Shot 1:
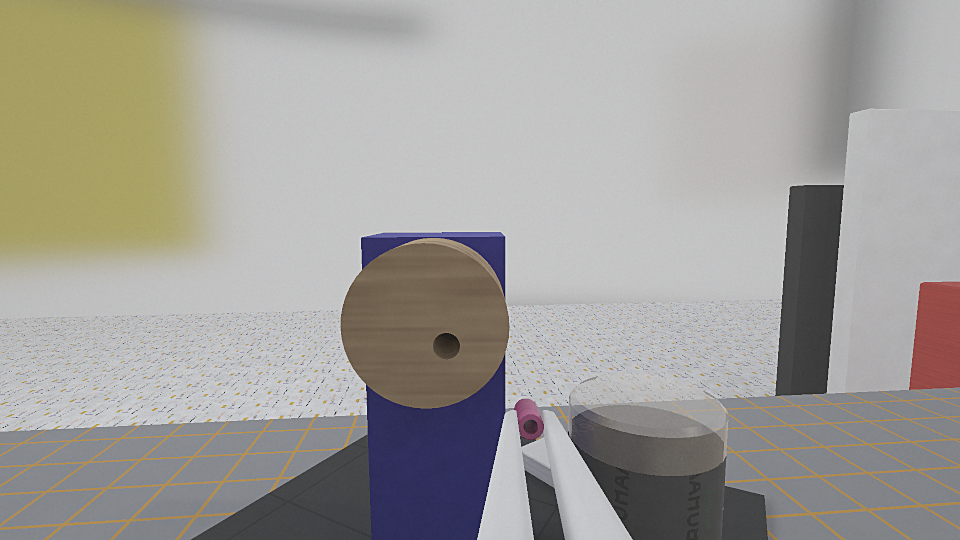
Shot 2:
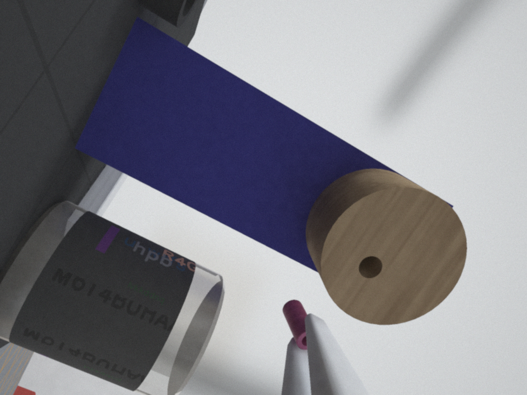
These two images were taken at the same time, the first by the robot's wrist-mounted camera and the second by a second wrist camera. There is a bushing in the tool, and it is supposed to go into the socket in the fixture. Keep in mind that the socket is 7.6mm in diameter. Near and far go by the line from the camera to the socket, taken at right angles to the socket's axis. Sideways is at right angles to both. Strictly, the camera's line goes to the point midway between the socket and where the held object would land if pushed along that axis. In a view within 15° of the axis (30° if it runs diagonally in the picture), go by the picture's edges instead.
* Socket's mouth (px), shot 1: [446, 346]
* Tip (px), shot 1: [525, 410]
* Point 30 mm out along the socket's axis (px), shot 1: [436, 385]
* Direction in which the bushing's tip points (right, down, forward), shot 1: [0.01, 0.03, 1.00]
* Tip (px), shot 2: [292, 308]
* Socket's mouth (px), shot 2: [370, 267]
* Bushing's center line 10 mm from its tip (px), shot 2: [302, 328]
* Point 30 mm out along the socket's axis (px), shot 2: [410, 320]
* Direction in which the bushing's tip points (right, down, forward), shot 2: [-0.21, -0.33, 0.92]
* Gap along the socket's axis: 5 mm
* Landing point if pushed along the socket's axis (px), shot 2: [290, 300]
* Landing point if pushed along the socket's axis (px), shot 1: [524, 402]
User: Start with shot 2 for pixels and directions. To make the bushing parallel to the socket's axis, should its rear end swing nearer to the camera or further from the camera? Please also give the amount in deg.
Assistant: 7 degrees nearer
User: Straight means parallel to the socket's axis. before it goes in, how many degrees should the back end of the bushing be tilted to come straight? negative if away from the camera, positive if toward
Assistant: +7°
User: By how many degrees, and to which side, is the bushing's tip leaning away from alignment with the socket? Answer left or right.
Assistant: 5 degrees, left
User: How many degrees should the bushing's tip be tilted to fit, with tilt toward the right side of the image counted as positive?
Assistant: 5°
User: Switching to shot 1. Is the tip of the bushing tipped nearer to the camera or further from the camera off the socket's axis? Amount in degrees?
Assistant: 9 degrees further
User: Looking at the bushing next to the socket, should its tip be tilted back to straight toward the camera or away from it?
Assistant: Its tip should be tilted back toward the camera.
